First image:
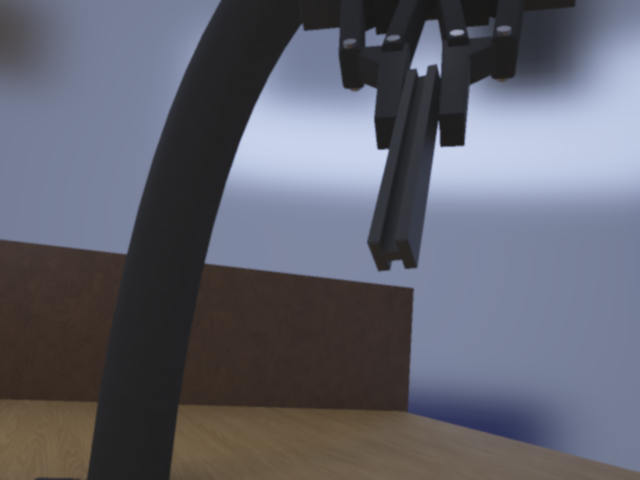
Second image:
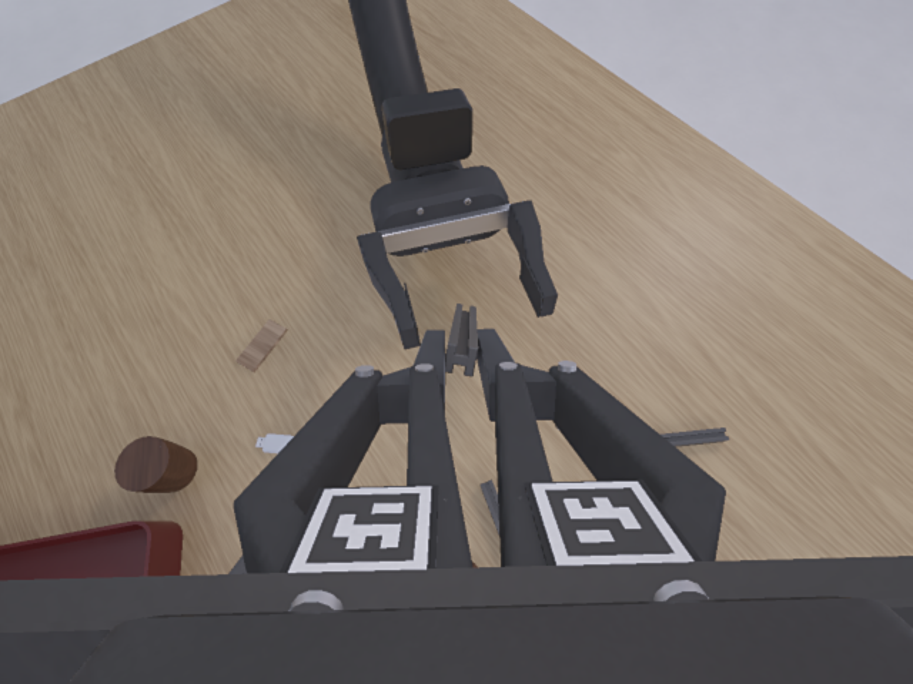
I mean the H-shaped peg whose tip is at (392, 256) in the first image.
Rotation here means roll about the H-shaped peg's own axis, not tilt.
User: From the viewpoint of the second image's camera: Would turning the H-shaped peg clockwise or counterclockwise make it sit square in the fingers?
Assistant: counterclockwise

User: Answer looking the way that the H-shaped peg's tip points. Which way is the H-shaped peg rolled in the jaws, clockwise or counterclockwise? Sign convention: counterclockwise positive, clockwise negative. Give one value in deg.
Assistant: -10

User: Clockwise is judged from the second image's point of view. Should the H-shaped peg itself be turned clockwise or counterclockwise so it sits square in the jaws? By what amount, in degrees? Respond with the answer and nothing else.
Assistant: counterclockwise, 10 deg

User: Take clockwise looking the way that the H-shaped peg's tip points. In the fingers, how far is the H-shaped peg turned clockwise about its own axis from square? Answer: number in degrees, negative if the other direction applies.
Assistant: 10
